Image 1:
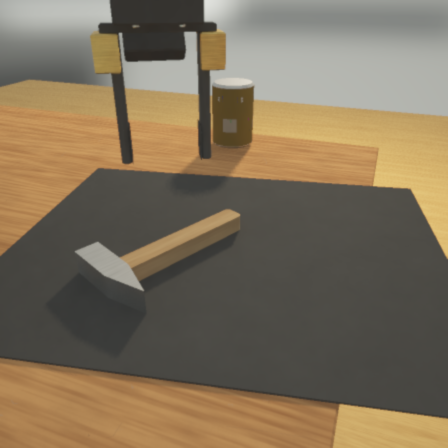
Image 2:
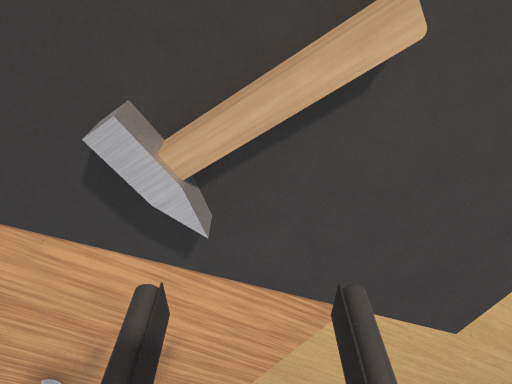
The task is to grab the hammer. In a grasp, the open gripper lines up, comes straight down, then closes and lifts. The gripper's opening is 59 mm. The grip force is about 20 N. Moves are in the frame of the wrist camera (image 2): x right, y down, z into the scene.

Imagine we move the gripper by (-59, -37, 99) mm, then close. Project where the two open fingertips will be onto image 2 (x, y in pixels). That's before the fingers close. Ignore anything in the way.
(119, 192) and (209, 193)

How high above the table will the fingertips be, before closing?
20 mm

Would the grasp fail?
No.

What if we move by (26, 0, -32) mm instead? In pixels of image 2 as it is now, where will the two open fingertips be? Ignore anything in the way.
(234, 341) and (467, 342)

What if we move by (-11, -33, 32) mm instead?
(161, 201) and (292, 203)

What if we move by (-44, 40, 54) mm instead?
(111, 341) and (224, 341)

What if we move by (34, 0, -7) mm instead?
(264, 305) and (441, 306)
